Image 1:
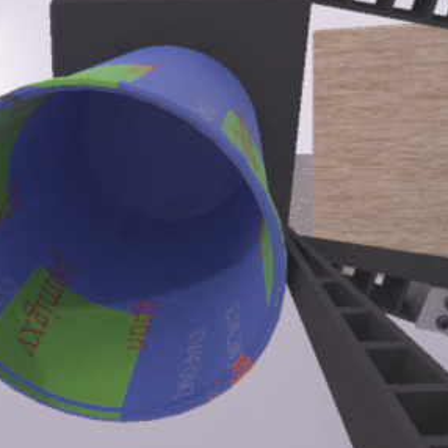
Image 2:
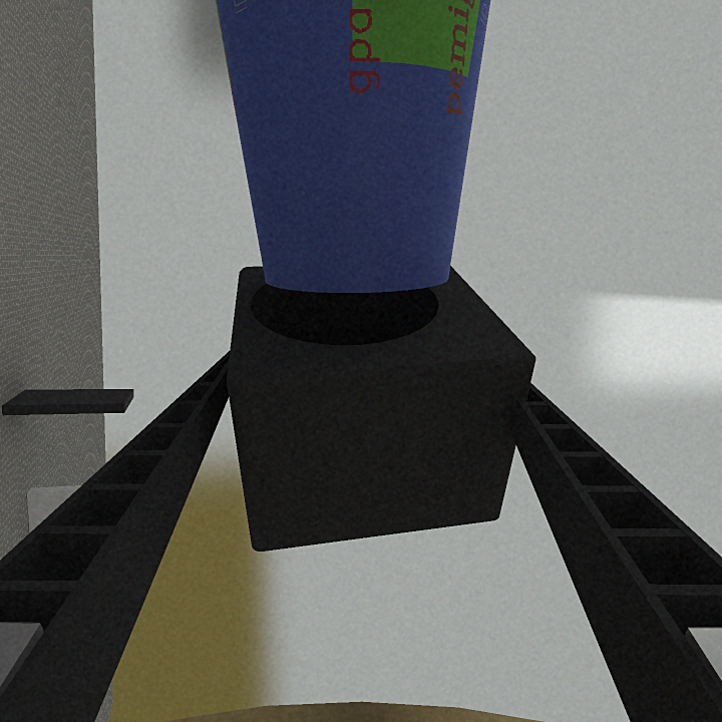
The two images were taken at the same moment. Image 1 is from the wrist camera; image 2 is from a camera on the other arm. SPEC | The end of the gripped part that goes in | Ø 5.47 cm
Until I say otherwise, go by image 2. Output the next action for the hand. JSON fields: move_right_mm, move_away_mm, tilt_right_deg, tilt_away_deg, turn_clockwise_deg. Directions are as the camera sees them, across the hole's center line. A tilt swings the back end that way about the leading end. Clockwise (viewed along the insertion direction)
{"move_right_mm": -3.6, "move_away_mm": -0.4, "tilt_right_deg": 1, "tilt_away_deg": -14, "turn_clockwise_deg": 0}
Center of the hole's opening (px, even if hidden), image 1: (163, 142)
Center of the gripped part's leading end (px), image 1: (165, 138)
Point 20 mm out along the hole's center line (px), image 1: (168, 165)
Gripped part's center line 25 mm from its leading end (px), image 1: (150, 165)
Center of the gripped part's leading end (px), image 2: (356, 277)
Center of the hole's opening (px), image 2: (344, 299)
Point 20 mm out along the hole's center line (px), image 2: (344, 235)
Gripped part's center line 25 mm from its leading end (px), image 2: (355, 191)
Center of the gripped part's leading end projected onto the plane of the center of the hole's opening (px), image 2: (356, 298)
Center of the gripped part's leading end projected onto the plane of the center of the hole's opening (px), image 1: (164, 130)
